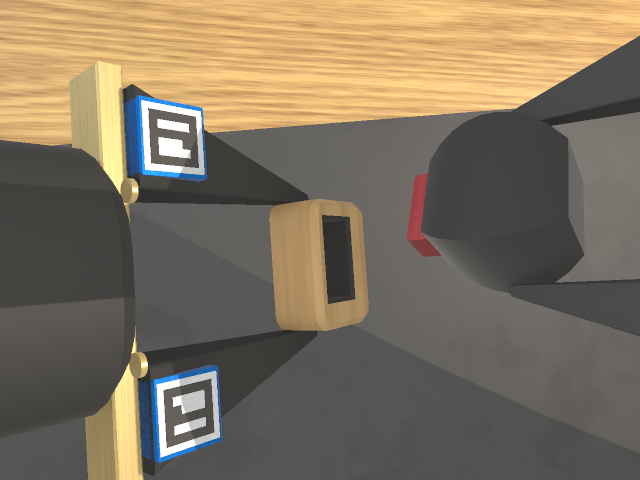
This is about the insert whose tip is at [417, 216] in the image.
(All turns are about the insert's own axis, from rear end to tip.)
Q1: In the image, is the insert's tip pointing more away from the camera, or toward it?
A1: Away

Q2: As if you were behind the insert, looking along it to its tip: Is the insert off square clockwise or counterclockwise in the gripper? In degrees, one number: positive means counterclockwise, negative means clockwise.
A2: -25.6

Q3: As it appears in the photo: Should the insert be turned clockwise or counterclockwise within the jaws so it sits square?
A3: Counterclockwise
